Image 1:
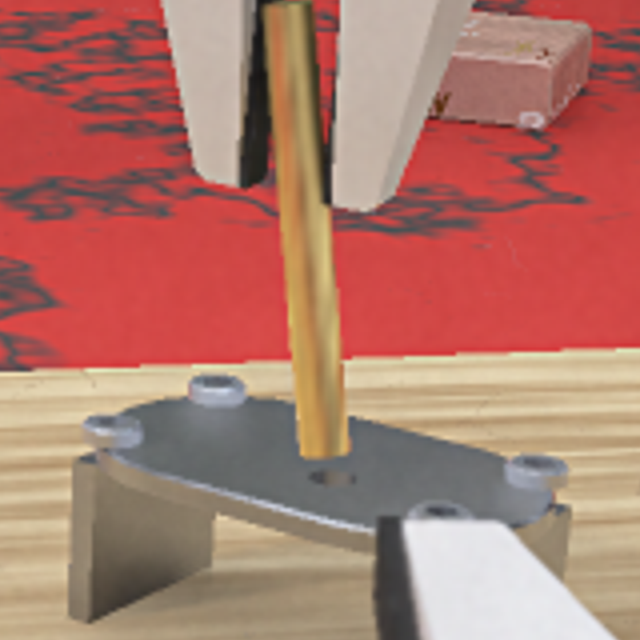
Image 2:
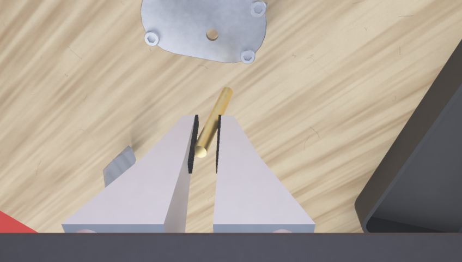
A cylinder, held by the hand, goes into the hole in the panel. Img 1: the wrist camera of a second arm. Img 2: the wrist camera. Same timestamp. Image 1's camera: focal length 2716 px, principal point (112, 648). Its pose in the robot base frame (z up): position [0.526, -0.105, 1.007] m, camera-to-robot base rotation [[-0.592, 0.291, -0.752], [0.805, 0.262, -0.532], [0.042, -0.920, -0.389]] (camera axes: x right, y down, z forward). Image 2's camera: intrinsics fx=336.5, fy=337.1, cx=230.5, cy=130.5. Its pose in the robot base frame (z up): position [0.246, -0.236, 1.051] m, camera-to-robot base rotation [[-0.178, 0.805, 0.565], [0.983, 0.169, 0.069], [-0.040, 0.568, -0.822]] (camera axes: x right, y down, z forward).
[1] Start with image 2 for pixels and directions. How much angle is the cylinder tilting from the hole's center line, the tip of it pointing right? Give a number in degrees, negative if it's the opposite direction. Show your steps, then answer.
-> Tip at (227, 92)
30 mm back along its center line: (209, 131)
If it were straight, that would be at (223, 132)
The difference has a component of 14.1 px left
At about 2.85 px/mm, that's 14.1 / 2.85 = 4.9 mm
Its tail end leans asin(4.9 / 30) = 9° that way, so its tip points right
Answer: 9
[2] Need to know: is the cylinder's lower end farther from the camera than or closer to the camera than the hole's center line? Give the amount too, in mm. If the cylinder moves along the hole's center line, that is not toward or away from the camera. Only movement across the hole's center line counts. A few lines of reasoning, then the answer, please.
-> Image 2: tip at (227, 92), hole at (212, 35)
Image 1: tip at (324, 451), hole at (333, 478)
Let g be the gap along the axis, d the offset away from image 2's camera, and s the offset to the right in image 2
s ≈ 10.1 mm
In image 2 it looks 20.7 mm out along the axis: 0.33 g + 0.94 d - 0.1 s = 20.7
In image 1 it looks 2.4 mm out along the axis: 0.95 g - 0.28 d - 0.16 s = 2.4
Solving: g = 10.0 mm, d = 19.6 mm
Answer: farther, 19.6 mm
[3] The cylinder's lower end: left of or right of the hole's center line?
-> right
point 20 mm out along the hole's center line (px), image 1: (348, 291)
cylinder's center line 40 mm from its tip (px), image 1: (289, 25)
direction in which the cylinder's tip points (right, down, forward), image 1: [0.10, 0.94, 0.31]
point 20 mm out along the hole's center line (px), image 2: (207, 53)
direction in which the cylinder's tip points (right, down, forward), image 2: [0.21, -0.55, 0.81]
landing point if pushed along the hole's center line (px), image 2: (228, 81)
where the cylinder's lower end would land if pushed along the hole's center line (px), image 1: (317, 551)
